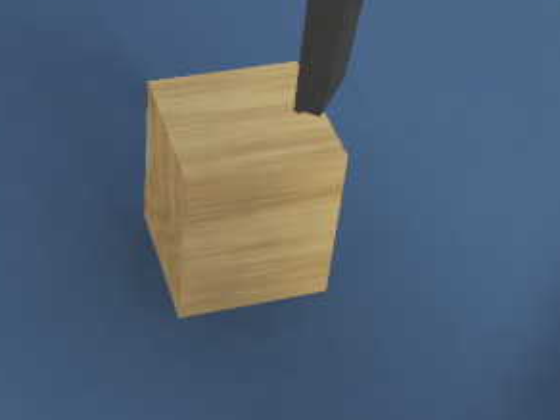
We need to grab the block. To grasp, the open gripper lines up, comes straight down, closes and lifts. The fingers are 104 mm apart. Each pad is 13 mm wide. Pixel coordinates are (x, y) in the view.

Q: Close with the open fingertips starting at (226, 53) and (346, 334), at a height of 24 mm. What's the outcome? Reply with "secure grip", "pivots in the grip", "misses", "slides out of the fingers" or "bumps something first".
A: secure grip
